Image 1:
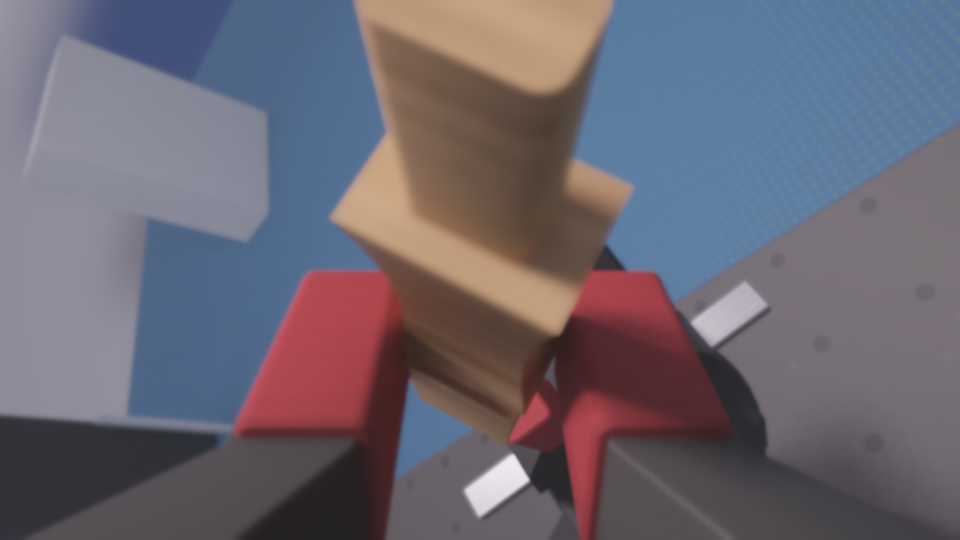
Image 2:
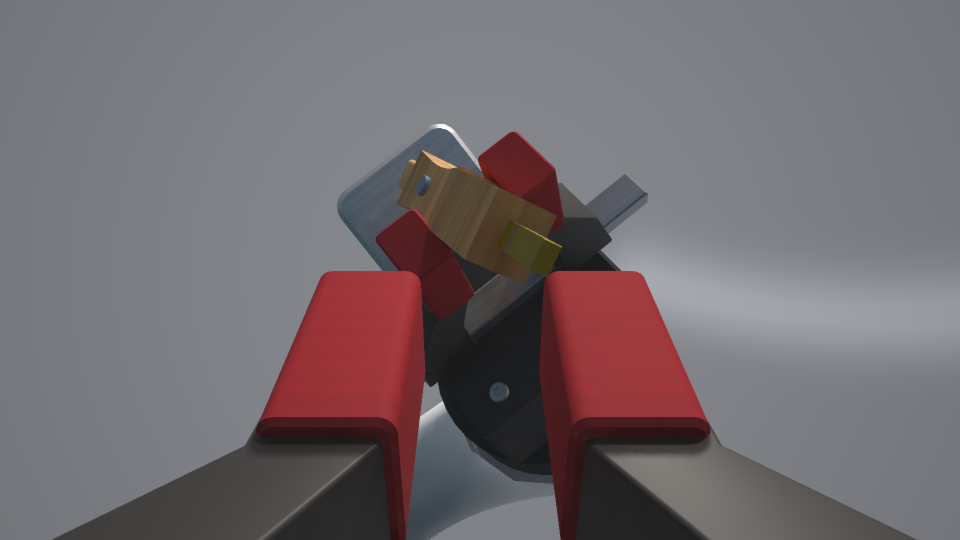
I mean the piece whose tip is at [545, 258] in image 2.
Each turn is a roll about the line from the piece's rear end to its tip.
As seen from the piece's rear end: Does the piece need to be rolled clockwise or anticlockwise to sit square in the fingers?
anticlockwise
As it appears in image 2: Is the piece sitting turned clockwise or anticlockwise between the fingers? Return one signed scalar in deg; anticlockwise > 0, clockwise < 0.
28
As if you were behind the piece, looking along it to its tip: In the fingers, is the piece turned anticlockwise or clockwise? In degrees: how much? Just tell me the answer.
28° clockwise
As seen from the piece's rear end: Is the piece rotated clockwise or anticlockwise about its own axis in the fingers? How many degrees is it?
28° clockwise
